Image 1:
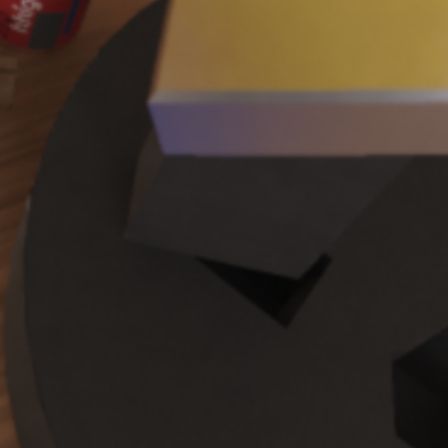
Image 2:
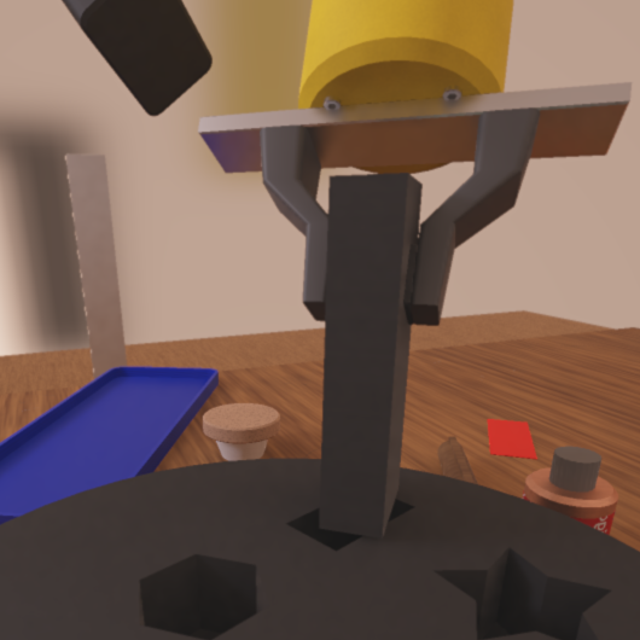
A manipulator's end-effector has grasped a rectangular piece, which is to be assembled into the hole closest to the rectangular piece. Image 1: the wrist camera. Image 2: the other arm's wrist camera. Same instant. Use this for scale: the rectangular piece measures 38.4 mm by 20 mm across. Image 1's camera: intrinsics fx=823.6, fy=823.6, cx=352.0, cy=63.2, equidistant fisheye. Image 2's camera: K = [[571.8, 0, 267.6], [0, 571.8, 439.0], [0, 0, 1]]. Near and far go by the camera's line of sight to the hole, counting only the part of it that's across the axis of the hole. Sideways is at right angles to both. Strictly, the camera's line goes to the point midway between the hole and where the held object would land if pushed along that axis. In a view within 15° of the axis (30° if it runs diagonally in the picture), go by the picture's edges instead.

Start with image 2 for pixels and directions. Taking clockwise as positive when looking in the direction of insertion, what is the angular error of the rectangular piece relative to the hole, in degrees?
-29°

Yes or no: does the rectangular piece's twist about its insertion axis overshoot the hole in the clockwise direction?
No

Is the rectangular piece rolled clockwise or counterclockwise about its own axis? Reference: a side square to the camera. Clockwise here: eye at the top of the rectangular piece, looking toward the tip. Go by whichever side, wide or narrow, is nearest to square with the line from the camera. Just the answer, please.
Clockwise

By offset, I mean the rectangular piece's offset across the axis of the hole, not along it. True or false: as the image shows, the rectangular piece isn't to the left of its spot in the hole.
True

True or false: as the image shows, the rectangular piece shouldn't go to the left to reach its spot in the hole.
False

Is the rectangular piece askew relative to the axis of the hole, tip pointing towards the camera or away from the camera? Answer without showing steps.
Towards

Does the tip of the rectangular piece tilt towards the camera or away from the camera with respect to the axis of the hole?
Towards

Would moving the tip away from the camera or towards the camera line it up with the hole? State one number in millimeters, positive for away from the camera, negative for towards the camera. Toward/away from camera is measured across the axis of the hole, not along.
-4.5

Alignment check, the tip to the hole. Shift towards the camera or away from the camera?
Towards
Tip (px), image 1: (217, 219)
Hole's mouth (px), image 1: (236, 235)
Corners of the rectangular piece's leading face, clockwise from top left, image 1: (138, 158), (301, 200), (298, 278), (124, 238)
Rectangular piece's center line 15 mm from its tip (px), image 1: (240, 185)
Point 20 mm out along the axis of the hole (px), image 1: (272, 191)
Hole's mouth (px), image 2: (352, 515)
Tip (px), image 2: (361, 507)
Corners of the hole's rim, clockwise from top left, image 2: (285, 523), (364, 485), (415, 506), (336, 551)
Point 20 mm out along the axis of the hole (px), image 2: (354, 460)
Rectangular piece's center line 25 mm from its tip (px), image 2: (365, 438)
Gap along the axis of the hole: 0.9 mm
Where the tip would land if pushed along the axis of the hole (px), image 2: (361, 509)
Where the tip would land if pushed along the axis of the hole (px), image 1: (216, 221)

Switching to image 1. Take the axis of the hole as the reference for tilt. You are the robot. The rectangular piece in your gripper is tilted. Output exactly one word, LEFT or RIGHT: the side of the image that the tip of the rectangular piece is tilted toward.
RIGHT
